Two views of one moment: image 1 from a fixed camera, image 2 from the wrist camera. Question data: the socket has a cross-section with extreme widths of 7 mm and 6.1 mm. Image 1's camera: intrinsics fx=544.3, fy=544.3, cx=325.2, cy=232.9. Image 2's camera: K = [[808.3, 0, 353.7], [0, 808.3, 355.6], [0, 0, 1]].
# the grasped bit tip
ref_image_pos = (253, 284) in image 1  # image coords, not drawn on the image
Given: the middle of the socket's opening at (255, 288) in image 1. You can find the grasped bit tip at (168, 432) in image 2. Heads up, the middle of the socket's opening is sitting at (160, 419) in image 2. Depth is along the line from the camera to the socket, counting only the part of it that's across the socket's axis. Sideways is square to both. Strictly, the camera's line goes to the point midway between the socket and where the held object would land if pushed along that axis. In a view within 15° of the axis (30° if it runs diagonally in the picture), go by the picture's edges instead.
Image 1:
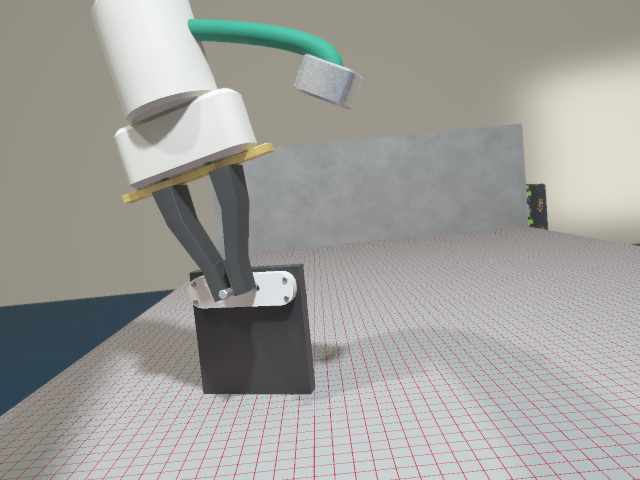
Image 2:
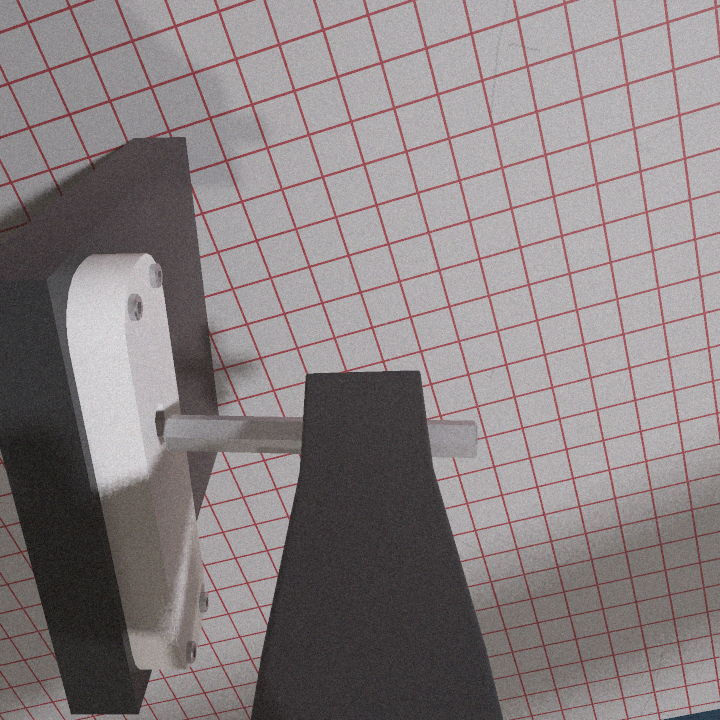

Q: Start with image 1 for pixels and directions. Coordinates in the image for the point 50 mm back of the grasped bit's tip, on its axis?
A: (225, 293)

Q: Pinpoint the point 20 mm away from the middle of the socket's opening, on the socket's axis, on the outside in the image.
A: (245, 293)

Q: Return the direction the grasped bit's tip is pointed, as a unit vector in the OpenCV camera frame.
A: [0.26, -0.04, 0.97]

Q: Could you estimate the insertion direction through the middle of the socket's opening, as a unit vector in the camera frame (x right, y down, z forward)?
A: [0.25, -0.10, 0.96]

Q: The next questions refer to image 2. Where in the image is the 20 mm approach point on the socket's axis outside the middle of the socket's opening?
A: (268, 418)

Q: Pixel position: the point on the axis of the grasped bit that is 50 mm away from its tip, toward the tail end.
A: (449, 438)

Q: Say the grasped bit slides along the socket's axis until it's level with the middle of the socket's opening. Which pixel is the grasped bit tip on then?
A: (155, 432)

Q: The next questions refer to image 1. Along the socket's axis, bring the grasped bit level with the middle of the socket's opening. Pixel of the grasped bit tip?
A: (254, 283)

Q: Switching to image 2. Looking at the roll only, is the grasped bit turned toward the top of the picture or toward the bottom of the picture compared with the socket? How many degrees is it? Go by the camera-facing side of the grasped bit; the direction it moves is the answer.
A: Down, 12 deg

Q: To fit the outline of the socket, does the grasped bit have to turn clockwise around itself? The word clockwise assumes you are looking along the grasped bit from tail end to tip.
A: Yes

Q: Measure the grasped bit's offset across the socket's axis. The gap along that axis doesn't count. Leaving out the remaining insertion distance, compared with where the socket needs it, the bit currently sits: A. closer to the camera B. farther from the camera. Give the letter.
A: A

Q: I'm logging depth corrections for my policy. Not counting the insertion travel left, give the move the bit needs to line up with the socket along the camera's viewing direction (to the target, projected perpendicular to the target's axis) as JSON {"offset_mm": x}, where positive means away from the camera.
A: {"offset_mm": 3.1}

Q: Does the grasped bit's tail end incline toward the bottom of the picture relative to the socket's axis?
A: Yes

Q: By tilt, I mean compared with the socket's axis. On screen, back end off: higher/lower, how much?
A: Lower, 2°

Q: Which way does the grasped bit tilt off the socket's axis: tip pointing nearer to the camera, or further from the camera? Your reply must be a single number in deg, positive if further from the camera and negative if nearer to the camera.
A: 3

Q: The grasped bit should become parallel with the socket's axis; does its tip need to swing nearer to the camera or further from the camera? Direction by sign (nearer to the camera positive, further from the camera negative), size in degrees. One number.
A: 3
